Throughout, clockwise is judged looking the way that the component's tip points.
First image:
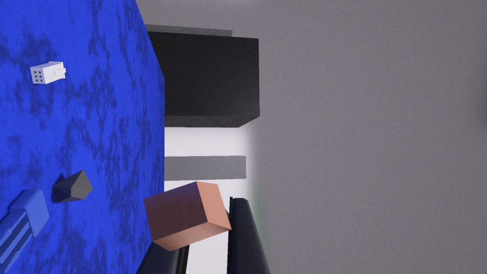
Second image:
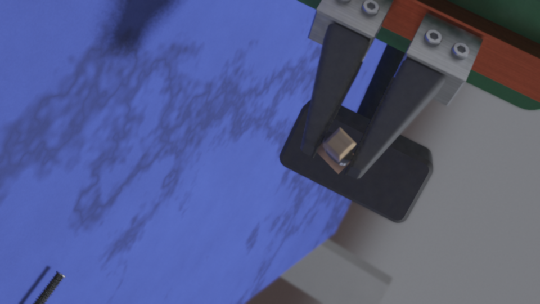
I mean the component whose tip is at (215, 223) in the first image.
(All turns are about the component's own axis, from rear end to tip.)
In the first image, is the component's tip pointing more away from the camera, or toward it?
away
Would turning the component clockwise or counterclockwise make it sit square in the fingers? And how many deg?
clockwise, 19°
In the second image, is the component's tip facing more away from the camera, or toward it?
toward
